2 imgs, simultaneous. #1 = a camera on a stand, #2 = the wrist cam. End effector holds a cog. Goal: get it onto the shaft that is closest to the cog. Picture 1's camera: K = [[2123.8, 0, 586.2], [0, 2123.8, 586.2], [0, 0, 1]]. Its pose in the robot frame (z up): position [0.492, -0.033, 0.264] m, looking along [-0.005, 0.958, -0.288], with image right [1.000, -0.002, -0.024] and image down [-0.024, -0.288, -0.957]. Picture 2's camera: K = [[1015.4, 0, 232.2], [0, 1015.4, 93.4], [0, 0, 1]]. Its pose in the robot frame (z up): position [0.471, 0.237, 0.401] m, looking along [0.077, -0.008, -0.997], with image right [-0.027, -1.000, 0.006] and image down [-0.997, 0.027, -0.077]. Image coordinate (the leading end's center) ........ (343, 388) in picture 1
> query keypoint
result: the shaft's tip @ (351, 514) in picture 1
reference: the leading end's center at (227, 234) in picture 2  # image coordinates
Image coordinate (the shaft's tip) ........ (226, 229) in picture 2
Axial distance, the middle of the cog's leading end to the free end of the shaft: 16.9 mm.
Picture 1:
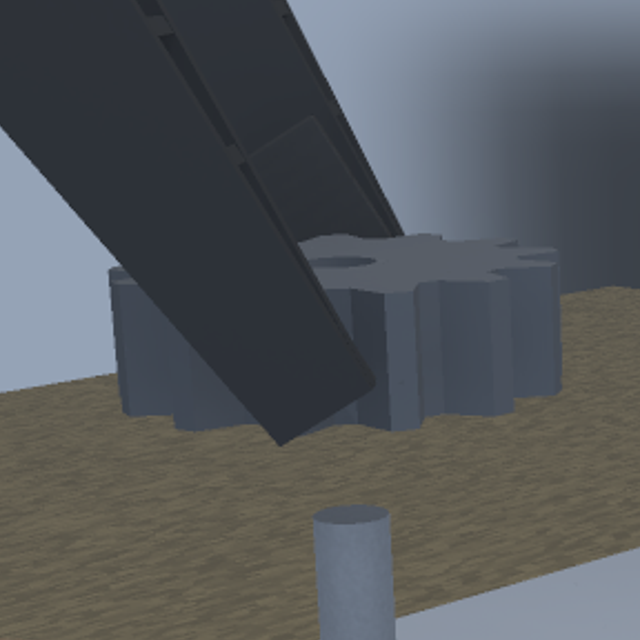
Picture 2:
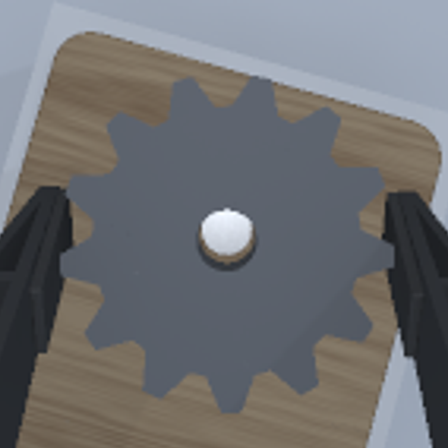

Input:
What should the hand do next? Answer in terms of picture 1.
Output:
It's lined up and straight, so slide it straight on.
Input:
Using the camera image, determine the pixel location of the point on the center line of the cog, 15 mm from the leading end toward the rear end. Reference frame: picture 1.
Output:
(336, 272)
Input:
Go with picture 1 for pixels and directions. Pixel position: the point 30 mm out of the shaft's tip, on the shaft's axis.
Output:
(337, 287)
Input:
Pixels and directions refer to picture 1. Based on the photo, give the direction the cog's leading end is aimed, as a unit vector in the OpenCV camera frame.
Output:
[0.03, 0.96, 0.28]
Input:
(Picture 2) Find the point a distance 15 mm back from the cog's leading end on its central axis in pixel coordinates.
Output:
(226, 240)
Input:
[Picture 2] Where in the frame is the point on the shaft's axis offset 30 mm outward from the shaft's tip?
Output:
(226, 239)
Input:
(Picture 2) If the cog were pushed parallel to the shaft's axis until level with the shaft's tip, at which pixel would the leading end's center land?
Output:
(226, 229)
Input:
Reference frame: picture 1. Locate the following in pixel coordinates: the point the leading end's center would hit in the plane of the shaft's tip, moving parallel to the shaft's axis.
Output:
(351, 514)
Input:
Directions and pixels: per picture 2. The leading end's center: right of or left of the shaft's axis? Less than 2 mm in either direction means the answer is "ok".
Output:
ok
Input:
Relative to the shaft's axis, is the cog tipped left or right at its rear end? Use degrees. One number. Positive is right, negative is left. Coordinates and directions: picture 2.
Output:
0
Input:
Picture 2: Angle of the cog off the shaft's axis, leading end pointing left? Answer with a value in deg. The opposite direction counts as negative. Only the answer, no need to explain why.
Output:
0
